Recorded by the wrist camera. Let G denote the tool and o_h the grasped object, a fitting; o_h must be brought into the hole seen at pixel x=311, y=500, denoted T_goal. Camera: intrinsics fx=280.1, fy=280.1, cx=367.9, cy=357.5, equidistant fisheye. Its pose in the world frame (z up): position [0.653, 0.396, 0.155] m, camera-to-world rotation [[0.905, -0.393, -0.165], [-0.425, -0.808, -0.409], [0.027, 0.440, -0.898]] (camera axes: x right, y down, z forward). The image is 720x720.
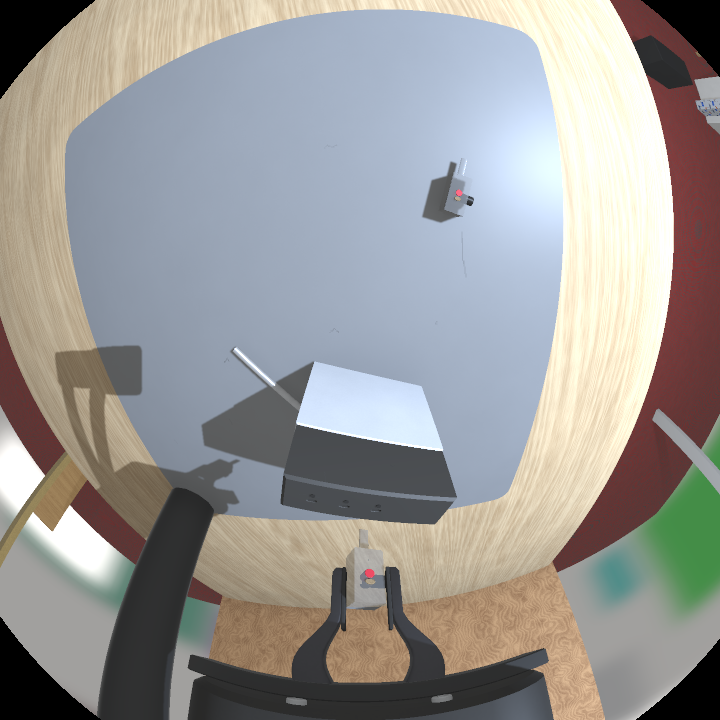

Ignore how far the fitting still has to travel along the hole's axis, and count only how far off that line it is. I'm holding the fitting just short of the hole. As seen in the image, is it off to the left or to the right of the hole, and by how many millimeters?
To the right, 21.2 mm

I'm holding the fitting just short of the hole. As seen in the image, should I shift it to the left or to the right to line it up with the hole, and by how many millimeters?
To the left, 21.2 mm

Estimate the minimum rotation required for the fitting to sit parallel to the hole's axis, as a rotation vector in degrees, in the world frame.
[1, -1, 0]

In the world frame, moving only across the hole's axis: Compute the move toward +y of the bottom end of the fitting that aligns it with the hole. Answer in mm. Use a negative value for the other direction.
19.4

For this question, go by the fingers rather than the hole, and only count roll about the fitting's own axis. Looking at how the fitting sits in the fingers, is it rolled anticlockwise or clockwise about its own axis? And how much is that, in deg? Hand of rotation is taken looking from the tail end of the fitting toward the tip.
Unclear from this view: somewhere between 40 degrees clockwise and 6 degrees anticlockwise. A closer look or another angle would help.

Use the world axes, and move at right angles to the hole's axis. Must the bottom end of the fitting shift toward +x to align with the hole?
No

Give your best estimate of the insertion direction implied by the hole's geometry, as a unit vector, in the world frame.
[0.00, 0.00, -1.00]

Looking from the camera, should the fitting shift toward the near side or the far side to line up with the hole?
Near side

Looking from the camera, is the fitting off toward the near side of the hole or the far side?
Far side

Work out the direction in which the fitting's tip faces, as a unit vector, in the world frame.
[-0.01, -0.02, -1.00]

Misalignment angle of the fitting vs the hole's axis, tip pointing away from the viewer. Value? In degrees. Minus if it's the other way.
2

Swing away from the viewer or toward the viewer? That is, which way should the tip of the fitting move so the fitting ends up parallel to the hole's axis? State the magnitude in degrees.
2 degrees toward

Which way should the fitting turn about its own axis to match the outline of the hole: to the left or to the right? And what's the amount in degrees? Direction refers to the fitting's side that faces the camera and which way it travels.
Can't tell exactly from this view: probably between 18 degrees left and 28 degrees right. A closer look or another angle would help.

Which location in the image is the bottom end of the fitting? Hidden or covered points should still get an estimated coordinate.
x=363, y=530

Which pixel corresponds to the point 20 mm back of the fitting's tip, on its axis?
x=364, y=573

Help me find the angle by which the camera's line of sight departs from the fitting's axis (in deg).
60

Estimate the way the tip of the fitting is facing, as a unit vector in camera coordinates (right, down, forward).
[-0.03, -0.42, 0.91]

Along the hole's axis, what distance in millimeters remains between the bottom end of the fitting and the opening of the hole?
6.6 mm

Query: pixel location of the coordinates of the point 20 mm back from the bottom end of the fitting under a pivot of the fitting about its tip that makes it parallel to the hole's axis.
x=364, y=574

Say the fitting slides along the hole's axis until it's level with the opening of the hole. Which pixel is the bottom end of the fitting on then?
x=363, y=516
